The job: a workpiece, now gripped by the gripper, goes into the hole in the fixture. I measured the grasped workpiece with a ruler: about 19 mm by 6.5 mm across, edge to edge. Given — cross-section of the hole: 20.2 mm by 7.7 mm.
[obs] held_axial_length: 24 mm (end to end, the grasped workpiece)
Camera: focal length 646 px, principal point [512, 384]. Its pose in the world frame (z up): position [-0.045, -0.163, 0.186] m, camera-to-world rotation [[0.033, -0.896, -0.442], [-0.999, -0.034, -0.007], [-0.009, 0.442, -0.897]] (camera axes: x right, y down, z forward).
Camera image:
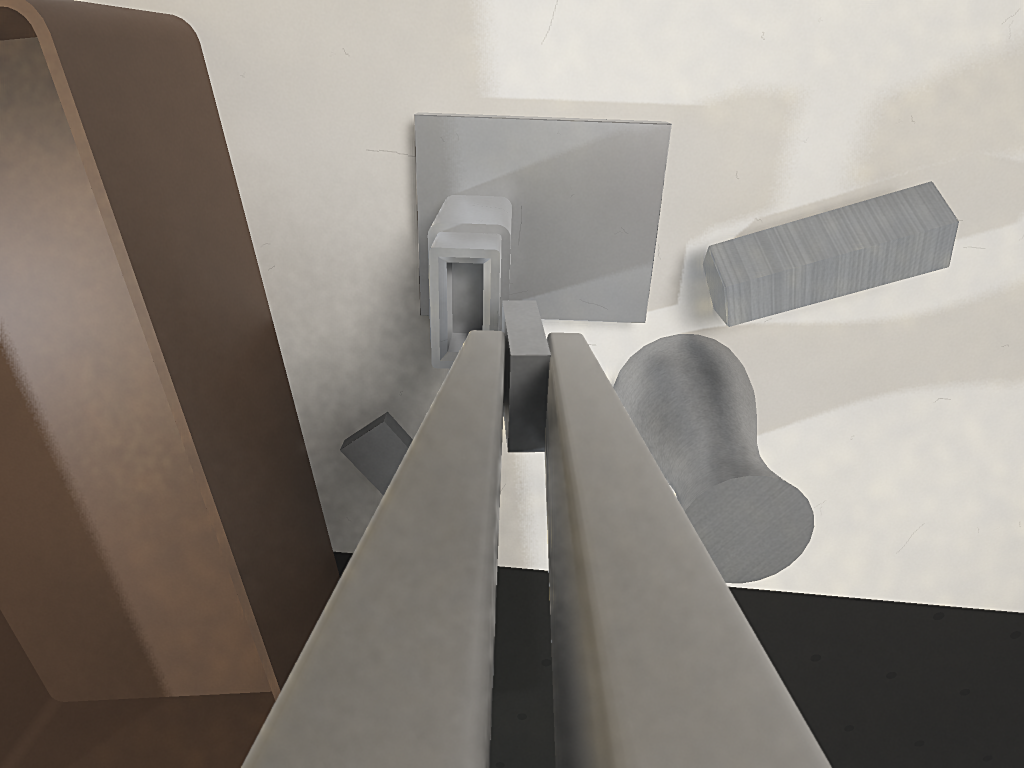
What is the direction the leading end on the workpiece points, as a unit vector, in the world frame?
[0.04, 0.08, -1.00]

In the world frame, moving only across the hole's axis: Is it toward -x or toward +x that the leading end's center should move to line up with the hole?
+x

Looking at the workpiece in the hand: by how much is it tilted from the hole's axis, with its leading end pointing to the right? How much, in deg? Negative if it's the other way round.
-5

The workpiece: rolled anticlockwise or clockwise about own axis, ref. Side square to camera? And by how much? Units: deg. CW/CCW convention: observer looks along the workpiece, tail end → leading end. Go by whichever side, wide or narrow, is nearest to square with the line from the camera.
11 degrees clockwise

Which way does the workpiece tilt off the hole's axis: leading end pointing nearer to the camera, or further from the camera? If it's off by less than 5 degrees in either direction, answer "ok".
ok

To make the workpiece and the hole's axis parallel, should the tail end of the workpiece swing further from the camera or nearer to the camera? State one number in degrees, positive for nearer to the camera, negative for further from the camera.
2

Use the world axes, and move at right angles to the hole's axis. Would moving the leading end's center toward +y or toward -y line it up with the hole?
+y

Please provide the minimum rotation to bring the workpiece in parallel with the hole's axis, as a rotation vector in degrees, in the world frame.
[-5, 3, 0]

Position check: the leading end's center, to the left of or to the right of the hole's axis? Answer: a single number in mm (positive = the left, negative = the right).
-11.6

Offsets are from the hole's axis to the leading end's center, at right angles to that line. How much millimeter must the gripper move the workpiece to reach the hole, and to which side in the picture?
11.6 mm to the left
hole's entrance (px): [464, 311]
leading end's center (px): [517, 345]
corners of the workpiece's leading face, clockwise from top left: [502, 300], [535, 300], [531, 386], [500, 386]
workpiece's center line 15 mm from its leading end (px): [524, 381]
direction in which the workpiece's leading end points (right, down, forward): [-0.07, -0.48, 0.87]
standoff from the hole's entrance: 10.9 mm
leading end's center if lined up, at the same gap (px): [460, 330]
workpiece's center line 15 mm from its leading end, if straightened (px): [517, 377]
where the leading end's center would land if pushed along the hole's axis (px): [517, 325]
